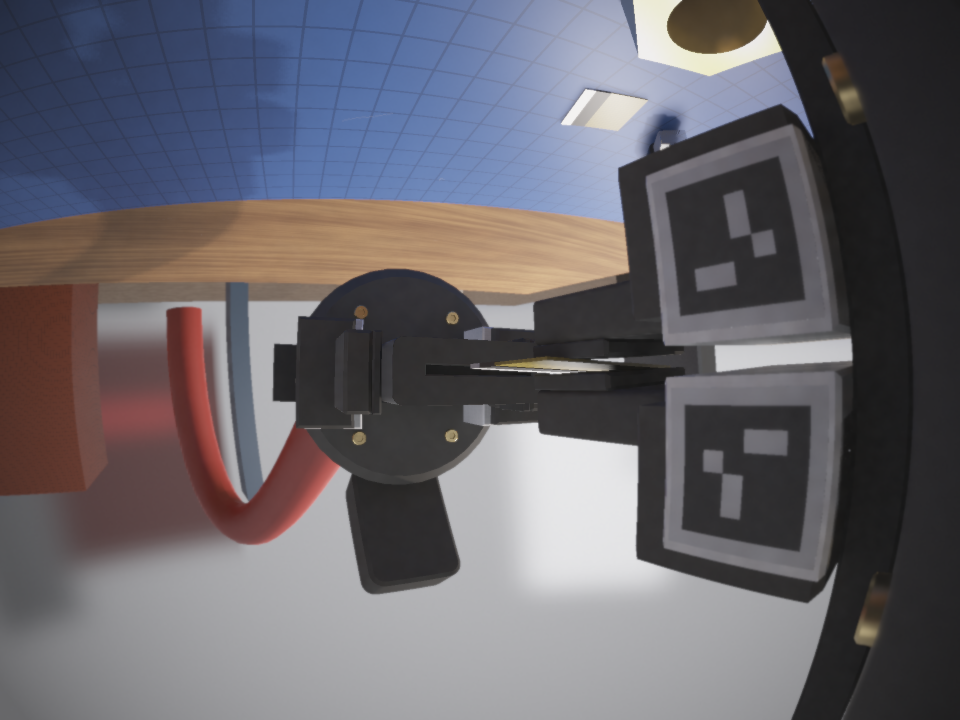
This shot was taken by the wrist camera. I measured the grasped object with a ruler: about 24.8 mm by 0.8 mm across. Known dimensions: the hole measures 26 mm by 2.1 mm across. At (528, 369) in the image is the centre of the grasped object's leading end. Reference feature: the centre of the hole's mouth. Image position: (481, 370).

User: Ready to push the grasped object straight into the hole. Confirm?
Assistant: No. Shift the grasped object 2.9 mm nearer to the camera. Then slide it straight in.

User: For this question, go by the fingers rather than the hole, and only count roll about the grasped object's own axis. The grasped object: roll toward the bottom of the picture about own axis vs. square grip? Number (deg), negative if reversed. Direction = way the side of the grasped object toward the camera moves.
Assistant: -5

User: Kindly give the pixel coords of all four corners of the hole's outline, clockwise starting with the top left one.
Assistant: (426, 364), (531, 366), (531, 375), (426, 374)

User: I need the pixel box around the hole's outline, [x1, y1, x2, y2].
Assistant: [426, 364, 531, 375]

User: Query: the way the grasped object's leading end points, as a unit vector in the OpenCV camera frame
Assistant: [-0.43, 0.08, 0.90]

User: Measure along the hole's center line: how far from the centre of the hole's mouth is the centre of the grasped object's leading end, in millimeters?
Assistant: 15.5 mm

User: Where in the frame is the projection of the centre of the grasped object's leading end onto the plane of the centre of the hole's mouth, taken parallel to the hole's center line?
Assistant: (493, 371)

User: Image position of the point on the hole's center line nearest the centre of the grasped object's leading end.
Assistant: (515, 368)
